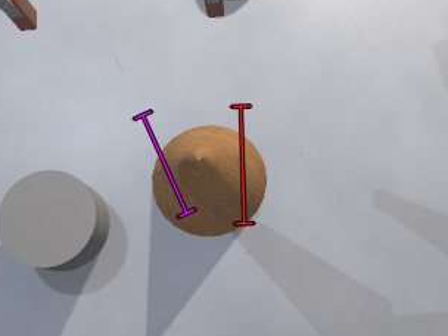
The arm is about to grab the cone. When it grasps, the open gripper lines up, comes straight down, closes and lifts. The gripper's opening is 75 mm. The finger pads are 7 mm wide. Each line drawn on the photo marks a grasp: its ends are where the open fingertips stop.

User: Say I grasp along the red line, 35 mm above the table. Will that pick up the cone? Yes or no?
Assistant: No
